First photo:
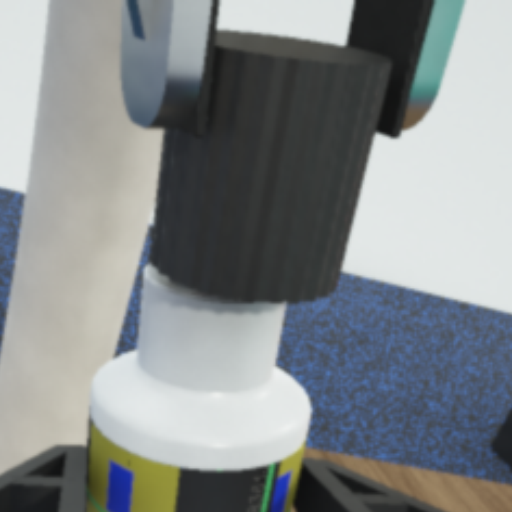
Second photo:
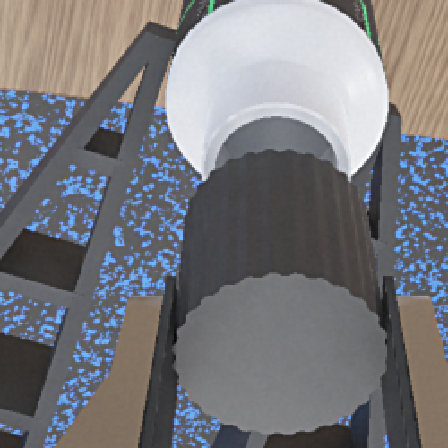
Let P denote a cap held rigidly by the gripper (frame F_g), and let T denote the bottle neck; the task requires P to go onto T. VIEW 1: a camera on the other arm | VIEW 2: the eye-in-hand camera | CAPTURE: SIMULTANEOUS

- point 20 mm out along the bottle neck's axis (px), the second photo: [276, 265]
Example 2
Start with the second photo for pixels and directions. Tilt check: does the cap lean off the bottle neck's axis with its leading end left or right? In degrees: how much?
left, 1 deg
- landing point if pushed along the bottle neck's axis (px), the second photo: [276, 214]
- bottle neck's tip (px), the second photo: [276, 171]
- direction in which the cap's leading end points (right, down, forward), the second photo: [-0.02, -0.56, 0.83]
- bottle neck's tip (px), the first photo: [216, 275]
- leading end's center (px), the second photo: [276, 227]
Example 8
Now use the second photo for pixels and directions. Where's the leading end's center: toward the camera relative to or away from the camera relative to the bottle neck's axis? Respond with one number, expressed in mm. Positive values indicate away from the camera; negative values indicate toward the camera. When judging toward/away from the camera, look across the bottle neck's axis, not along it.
6.5
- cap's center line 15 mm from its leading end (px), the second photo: [279, 302]
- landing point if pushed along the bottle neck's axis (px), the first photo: [239, 292]
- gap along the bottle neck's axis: 3.0 mm
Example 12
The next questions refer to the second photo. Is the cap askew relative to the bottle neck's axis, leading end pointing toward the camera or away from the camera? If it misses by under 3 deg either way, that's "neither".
neither
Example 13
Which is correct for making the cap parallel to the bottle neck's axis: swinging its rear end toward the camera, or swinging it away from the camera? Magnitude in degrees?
toward, 1 deg
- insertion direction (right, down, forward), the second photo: [0.00, -0.54, 0.84]
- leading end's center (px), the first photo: [243, 268]
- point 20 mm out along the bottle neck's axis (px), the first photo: [238, 108]
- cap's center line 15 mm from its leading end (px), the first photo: [266, 138]
